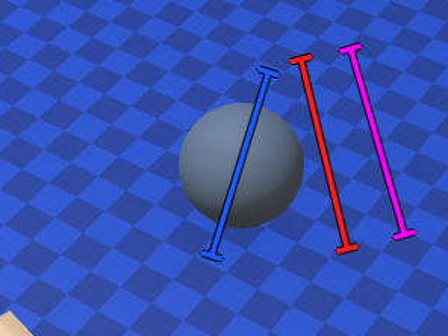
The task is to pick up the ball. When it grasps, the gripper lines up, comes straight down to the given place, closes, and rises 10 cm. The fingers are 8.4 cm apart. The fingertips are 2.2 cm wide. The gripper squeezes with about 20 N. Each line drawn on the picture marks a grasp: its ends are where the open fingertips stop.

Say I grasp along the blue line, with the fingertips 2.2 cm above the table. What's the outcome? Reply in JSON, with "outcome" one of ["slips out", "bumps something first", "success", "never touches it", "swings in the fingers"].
{"outcome": "success"}
